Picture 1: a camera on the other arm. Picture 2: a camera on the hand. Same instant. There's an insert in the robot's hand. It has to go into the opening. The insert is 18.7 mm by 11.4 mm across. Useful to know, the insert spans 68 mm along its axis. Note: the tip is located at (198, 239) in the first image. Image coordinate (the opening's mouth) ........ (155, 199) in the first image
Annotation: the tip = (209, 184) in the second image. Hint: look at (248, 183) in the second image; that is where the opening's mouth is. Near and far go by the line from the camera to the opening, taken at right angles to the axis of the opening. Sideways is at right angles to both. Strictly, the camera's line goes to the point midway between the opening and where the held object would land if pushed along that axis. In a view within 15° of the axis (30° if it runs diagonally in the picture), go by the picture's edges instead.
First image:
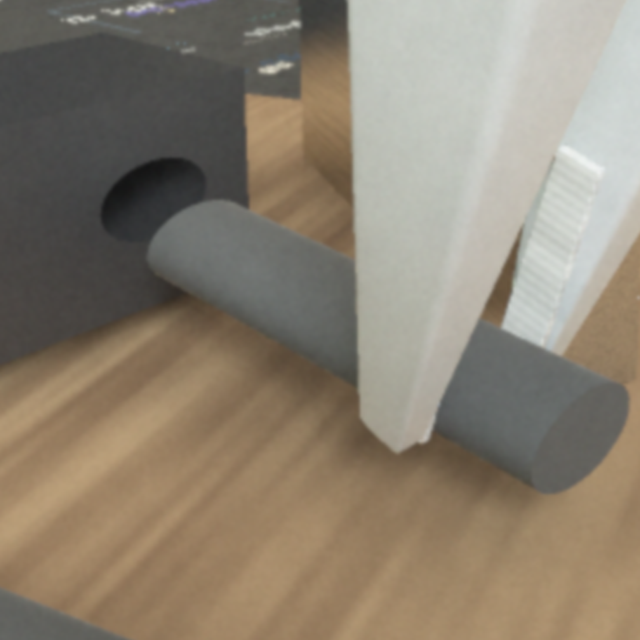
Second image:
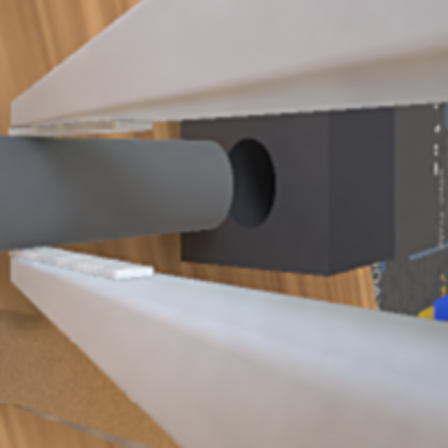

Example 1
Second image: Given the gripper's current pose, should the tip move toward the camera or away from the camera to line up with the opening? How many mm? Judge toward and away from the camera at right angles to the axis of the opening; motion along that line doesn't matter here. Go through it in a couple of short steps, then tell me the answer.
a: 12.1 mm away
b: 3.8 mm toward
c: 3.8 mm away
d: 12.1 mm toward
The second image: tip at (209, 184), opening at (248, 183)
The first image: tip at (198, 239), opening at (155, 199)
Let g be the gap along the axis, d the offset away from the second image's camera, and s the offset downward in the second image
s ≈ -0.1 mm
In the second image it looks 8.0 mm out along the axis: 0.46 g + 0.89 d = 8.0
In the first image it looks 3.1 mm across the axis (down is positive): 0.81 d - 0.58 s = 3.1
Solving: g = 10.1 mm, d = 3.8 mm
Answer: b
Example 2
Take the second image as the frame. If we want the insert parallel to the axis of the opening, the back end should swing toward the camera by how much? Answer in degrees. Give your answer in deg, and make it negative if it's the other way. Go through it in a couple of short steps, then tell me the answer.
Tip at (209, 184)
50 mm back along its center line: (38, 192)
If it were straight, that would be at (51, 192)
The difference has a component of 14.4 px away from the camera
At about 4.47 px/mm, that's 14.4 / 4.47 = 3.2 mm
Its back end leans asin(3.2 / 50) = 4° that way, so its tip points toward the camera
Answer: 4
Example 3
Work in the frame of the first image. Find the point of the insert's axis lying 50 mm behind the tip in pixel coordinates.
(457, 372)
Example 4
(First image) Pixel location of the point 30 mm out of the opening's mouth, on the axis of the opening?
(286, 251)
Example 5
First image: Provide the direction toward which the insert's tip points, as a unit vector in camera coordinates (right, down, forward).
[-0.69, -0.20, 0.70]
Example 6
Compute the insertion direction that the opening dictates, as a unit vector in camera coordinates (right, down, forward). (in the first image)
[-0.69, -0.13, 0.71]
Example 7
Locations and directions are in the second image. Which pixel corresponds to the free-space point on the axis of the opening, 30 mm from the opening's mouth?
(172, 187)
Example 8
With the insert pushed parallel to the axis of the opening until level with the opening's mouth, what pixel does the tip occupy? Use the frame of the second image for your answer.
(233, 183)
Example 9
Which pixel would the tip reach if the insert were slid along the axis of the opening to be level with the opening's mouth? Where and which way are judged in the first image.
(156, 221)
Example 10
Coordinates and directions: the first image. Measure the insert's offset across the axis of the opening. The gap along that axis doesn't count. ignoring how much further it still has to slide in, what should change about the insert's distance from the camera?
make it closer
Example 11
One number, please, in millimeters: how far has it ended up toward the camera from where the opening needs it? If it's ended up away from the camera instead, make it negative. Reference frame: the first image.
-2.1 mm
